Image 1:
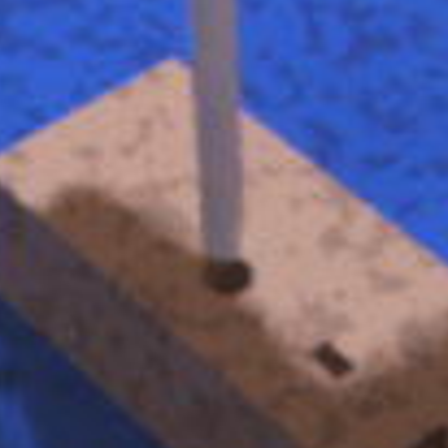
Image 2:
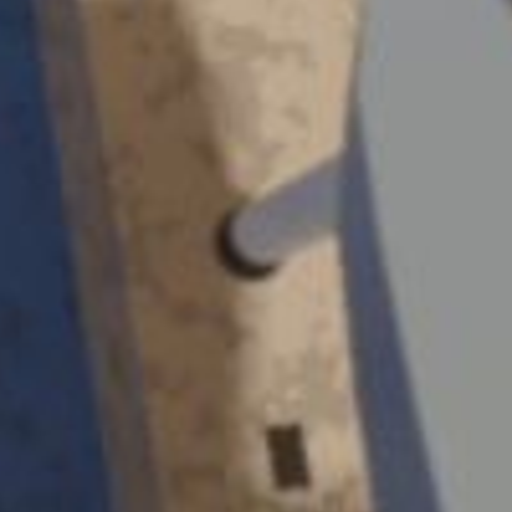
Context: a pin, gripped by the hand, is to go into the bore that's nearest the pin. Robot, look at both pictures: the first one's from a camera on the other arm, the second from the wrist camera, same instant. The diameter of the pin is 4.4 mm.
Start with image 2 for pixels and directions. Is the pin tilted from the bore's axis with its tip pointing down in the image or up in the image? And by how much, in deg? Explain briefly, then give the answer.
Tip at (263,233)
10 mm back along its center line: (307,210)
If it were straight, that would be at (306,230)
The difference has a component of 20.4 px up in the image
At about 15.64 px/mm, that's 20.4 / 15.64 = 1.3 mm
Its tail end leans asin(1.3 / 10) = 7° that way, so its tip points down in the image
=> down, 7°

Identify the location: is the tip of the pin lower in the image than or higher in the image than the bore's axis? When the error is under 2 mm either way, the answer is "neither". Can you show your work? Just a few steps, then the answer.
Tip at (263,233), bore at (251,243)
Gap along the axis ≈ 3.3 mm
Pushed straight in, it lands at (250,233)
Its miss has a component of 9.9 px up in the image
Scale that way ≈ 14.33 px/mm
Offset = 9.9 / 14.33 = 0.7 mm
=> neither
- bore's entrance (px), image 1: (228,274)
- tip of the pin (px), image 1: (224,247)
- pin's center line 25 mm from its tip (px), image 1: (212,39)
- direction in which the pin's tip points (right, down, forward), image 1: [0.07, 0.86, 0.51]
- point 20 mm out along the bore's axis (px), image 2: (339,239)
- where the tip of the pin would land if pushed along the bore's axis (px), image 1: (224,270)
